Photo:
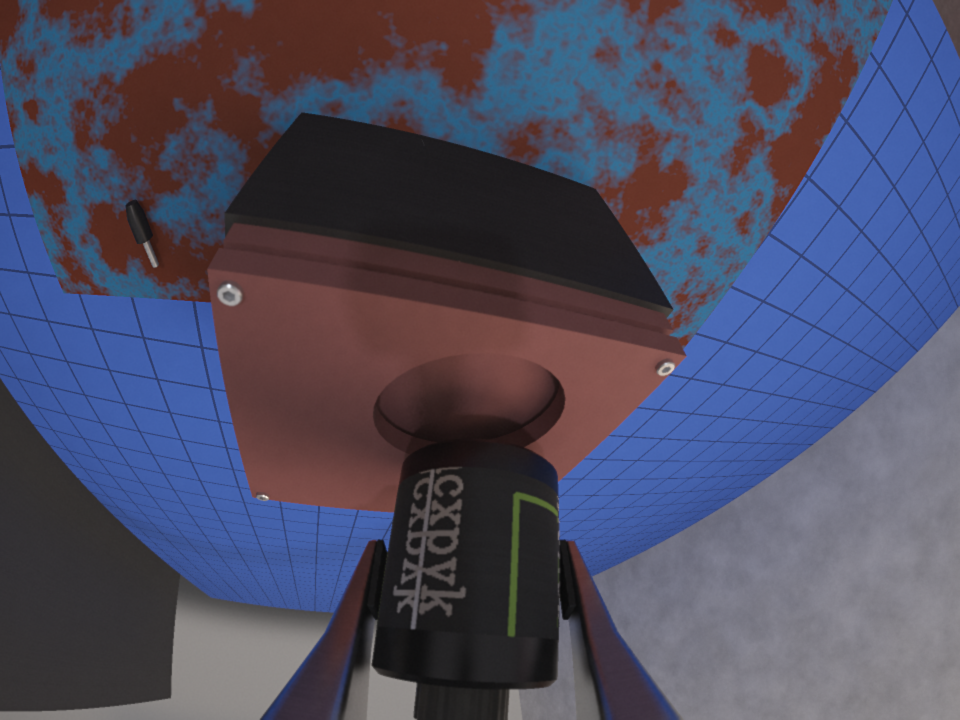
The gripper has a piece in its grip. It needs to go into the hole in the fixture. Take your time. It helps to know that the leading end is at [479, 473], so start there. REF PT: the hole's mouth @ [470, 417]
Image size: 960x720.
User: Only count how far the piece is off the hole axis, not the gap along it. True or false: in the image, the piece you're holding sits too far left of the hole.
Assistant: False

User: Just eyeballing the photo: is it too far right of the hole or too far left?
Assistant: It's too far right.

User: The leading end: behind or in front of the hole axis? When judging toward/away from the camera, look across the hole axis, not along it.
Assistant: Behind

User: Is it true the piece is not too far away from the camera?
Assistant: No

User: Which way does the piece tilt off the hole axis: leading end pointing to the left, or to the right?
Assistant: Right

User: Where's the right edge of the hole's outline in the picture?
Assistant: [564, 405]

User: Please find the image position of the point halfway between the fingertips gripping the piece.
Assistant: [471, 550]

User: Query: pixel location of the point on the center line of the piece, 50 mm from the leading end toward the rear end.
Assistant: [468, 623]

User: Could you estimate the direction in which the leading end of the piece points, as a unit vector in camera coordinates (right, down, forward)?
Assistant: [0.07, -0.76, 0.64]

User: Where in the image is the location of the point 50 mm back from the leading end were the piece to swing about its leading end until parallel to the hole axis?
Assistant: [498, 622]

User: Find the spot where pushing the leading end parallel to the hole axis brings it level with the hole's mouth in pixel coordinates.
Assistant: [476, 447]

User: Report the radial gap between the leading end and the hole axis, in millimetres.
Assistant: 19.9 mm
